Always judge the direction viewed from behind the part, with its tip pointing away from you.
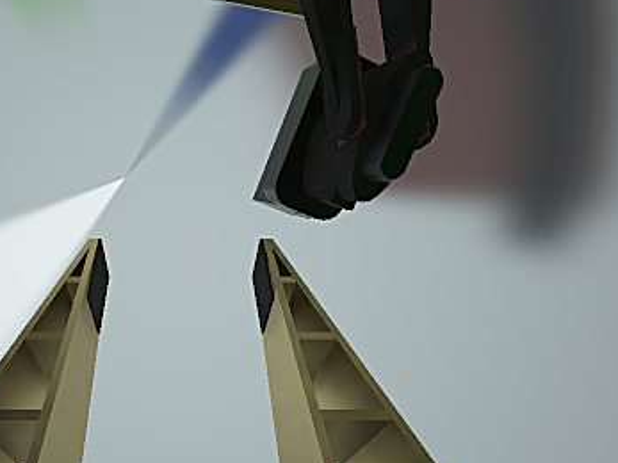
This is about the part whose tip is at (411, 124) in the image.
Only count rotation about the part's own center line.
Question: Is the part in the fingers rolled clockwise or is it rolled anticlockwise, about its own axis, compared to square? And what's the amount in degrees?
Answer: 15° anticlockwise
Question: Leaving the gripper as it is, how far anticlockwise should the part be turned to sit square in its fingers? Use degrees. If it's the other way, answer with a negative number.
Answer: -15
